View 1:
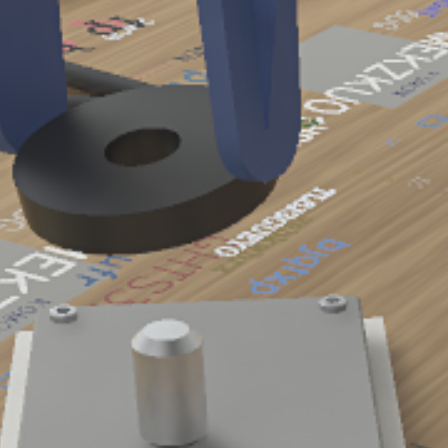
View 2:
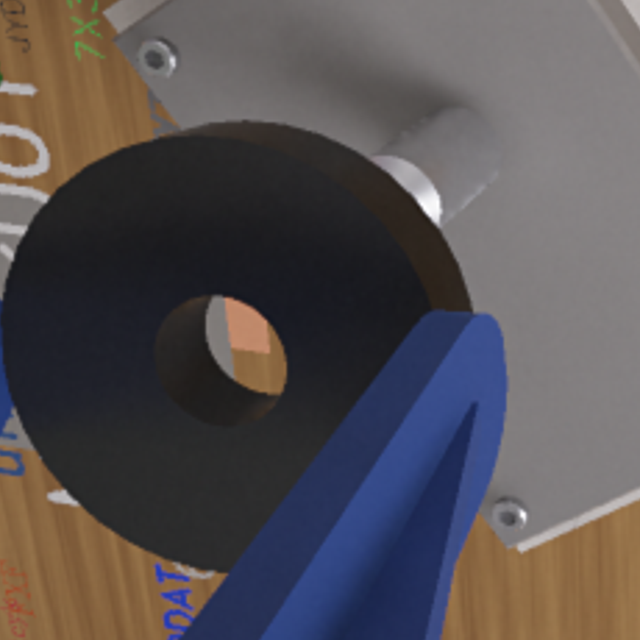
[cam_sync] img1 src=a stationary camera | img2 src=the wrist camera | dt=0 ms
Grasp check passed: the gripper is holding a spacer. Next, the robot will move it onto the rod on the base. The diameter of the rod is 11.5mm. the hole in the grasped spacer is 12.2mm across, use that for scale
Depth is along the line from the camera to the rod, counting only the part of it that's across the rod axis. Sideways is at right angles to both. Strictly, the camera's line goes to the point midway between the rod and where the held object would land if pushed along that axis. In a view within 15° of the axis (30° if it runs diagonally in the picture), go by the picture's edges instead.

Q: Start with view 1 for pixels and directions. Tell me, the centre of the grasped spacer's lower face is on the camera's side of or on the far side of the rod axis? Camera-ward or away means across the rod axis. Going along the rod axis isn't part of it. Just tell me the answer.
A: far side
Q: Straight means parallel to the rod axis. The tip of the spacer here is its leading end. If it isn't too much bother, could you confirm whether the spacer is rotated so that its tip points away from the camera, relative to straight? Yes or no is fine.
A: Yes
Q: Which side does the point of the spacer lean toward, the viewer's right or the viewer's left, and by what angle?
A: The viewer's right, 8°
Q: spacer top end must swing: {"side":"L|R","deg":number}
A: {"side":"R","deg":8}
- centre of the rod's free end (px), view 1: [166, 330]
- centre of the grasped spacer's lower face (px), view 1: [152, 187]
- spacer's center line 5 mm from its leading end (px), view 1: [145, 159]
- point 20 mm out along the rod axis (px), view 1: [157, 217]
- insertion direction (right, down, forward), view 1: [-0.03, 0.85, 0.53]
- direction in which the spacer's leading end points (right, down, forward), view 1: [0.09, 0.77, 0.63]
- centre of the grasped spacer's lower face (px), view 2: [267, 332]
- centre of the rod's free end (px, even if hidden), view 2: [383, 209]
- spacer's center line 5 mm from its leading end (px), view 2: [235, 352]
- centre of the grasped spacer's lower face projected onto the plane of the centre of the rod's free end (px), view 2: [398, 223]
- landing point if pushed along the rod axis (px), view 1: [163, 324]
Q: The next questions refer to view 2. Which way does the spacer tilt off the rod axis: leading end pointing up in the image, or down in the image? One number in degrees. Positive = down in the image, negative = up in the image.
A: 5
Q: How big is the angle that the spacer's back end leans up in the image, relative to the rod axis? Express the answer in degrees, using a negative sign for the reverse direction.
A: 5
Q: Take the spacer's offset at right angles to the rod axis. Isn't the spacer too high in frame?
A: No
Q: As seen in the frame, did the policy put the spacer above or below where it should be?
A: Below
